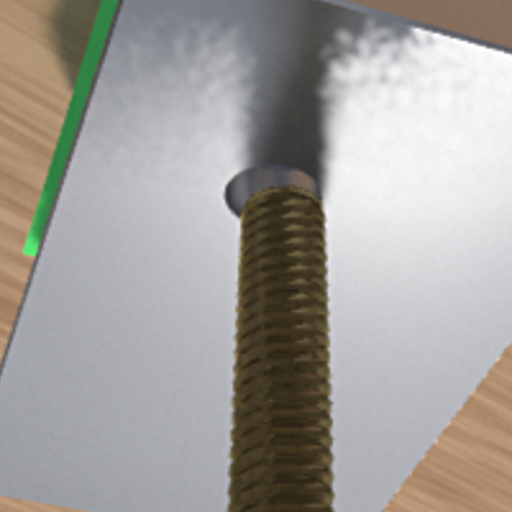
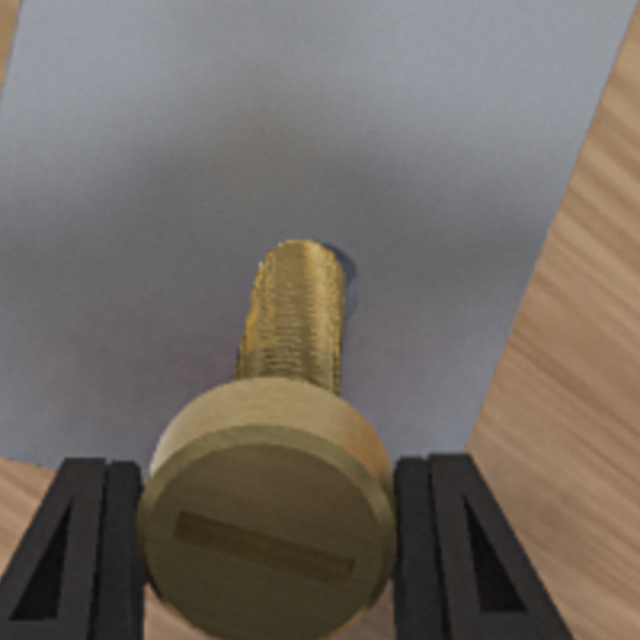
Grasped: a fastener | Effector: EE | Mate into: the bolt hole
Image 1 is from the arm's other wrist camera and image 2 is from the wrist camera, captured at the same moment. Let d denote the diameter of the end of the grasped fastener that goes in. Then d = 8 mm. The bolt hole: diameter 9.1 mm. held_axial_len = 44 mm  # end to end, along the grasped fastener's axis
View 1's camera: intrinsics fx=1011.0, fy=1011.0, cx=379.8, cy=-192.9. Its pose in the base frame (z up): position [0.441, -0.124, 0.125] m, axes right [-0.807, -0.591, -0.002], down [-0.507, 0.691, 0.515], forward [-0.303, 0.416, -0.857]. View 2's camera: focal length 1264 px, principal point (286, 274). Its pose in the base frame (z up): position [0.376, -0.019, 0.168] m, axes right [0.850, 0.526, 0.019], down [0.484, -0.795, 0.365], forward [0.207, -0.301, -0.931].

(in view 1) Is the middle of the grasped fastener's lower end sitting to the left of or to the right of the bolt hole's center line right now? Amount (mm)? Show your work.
Tip at (283, 210), bolt hole at (273, 197)
Gap along the axis ≈ 0.4 mm
Pushed straight in, it lands at (283, 206)
Its miss has a component of 11.4 px right
Scale that way ≈ 10.72 px/mm
Offset = 11.4 / 10.72 = 1.1 mm
So: Right, 1.1 mm

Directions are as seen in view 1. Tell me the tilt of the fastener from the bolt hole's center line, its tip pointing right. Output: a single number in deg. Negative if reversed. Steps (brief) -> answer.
Tip at (283, 210)
20 mm back along its center line: (281, 436)
If it were straight, that would be at (261, 434)
The difference has a component of 20.5 px right
At about 13.07 px/mm, that's 20.5 / 13.07 = 1.6 mm
Its back end leans asin(1.6 / 20) = 5° that way, so its tip points left
So: -5

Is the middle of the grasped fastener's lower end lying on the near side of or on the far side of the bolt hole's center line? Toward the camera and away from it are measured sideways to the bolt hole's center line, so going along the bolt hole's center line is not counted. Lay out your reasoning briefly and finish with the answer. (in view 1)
View 1: tip at (283, 210), bolt hole at (273, 197)
View 2: tip at (300, 279), bolt hole at (311, 289)
Let g be the gap along the axis, d the offset away from view 1's camera, and s the offset to the right in view 1
s ≈ 1.1 mm
In view 1 it looks 1.0 mm out along the axis: 0.79 g + 0.61 d = 1.0
In view 2 it looks -1.0 mm out along the axis: 0.38 g - 0.92 d - 0.13 s = -1.0
Solving: g = 0.4 mm, d = 1.1 mm
So: Far side

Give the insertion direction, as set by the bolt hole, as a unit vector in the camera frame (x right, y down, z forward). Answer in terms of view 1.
[0.00, -0.52, 0.86]

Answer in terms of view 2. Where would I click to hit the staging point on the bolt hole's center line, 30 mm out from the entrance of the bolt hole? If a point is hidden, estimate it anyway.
(328, 454)

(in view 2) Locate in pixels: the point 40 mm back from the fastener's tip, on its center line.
(268, 512)

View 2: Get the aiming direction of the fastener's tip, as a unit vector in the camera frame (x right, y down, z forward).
[0.06, -0.35, 0.94]

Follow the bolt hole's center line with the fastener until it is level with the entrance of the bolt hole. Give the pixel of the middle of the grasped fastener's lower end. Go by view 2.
(300, 277)
